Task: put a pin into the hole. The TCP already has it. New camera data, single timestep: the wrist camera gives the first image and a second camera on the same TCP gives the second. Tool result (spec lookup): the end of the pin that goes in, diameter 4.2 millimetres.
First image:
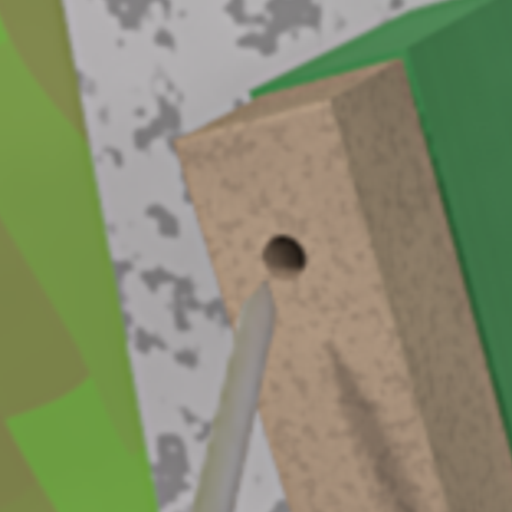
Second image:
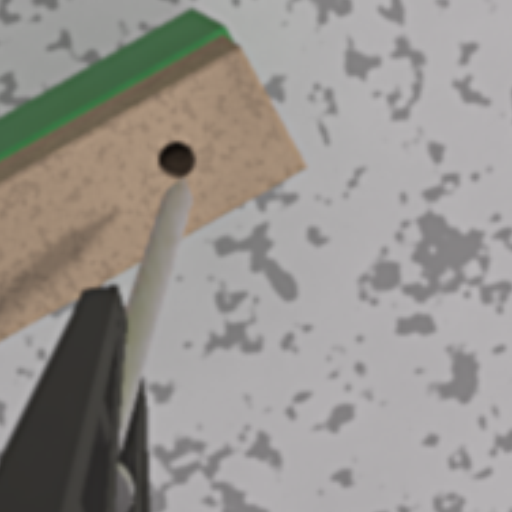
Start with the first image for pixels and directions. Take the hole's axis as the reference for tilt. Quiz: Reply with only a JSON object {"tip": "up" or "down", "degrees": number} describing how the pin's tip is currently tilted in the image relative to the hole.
{"tip": "up", "degrees": 14}
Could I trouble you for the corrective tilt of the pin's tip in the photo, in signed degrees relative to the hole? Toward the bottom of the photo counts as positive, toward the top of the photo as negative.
+14°
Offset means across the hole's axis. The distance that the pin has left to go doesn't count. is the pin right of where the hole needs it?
yes
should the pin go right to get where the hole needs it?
no
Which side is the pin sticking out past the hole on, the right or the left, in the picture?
right
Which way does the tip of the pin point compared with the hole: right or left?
Left
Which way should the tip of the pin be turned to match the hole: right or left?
Right
